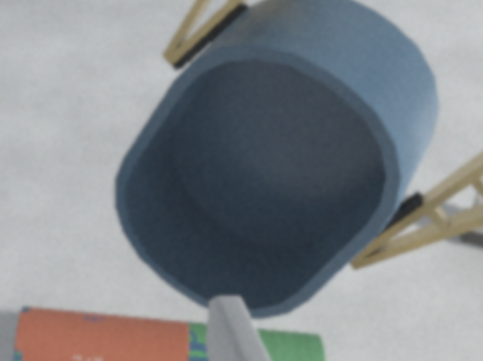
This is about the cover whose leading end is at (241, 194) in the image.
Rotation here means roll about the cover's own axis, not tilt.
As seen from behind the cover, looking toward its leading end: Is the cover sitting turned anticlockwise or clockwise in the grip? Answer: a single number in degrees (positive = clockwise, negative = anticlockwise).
11

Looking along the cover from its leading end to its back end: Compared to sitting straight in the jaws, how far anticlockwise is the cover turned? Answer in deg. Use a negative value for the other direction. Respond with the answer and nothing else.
11
